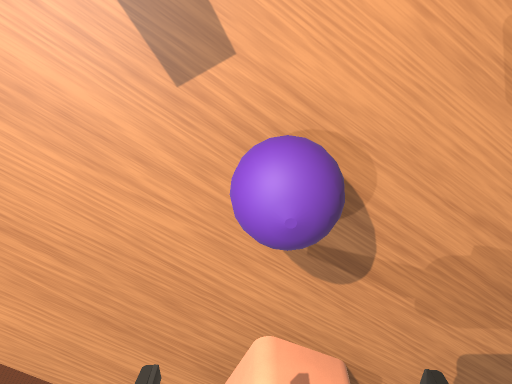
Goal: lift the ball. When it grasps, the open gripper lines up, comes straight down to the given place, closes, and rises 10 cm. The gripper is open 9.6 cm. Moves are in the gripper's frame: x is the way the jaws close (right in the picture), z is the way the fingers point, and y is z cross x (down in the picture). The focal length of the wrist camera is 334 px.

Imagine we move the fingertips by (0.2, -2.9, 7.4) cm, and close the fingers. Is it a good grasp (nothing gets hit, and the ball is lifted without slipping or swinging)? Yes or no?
Yes

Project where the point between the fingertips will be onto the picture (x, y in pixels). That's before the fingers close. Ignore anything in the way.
(285, 206)

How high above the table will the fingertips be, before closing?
3.8 cm

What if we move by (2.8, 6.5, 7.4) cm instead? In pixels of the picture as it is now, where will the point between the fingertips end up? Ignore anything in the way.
(321, 332)

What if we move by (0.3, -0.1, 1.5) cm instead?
(295, 338)
